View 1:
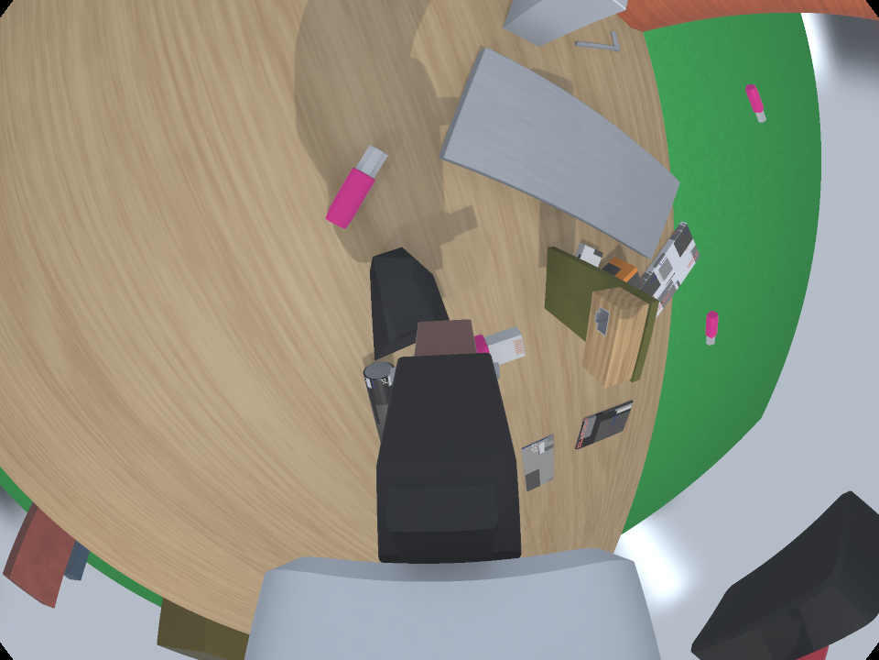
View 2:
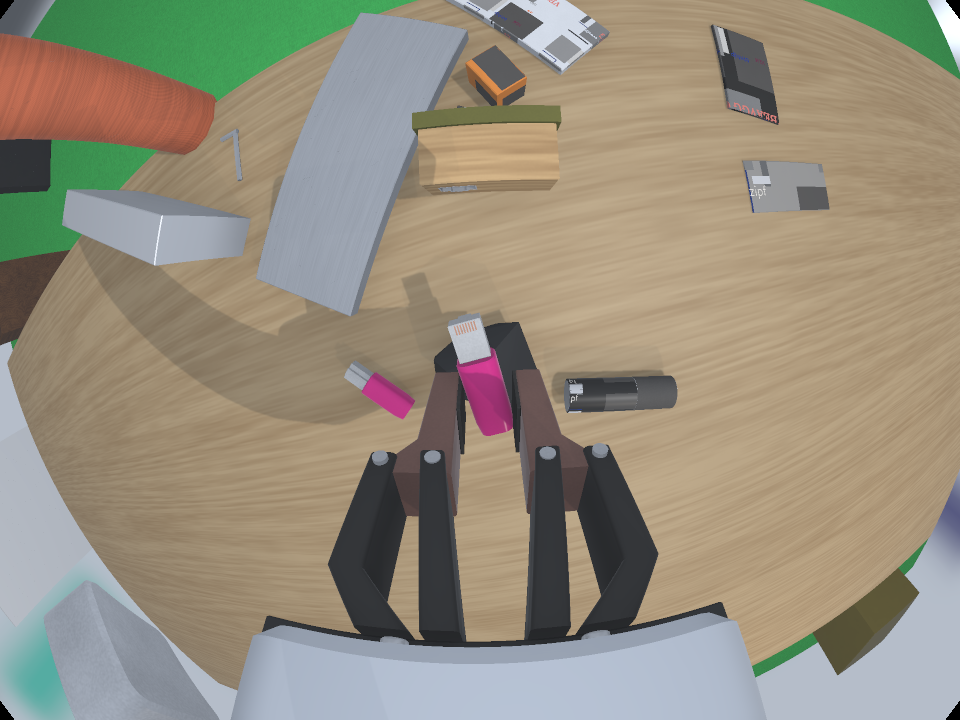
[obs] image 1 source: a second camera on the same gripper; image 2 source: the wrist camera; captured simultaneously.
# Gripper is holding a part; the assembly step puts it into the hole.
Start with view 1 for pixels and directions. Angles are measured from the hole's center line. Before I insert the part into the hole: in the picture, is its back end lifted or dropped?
Dropped

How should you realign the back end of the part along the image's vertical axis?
Tilt it up

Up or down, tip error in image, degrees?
Up 6.1°

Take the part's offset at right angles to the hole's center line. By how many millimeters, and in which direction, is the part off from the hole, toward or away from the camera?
1.1 mm toward the camera

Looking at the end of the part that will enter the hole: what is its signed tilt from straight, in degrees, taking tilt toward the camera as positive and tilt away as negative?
14.3°

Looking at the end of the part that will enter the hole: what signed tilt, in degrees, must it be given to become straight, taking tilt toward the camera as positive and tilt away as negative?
-14.3°
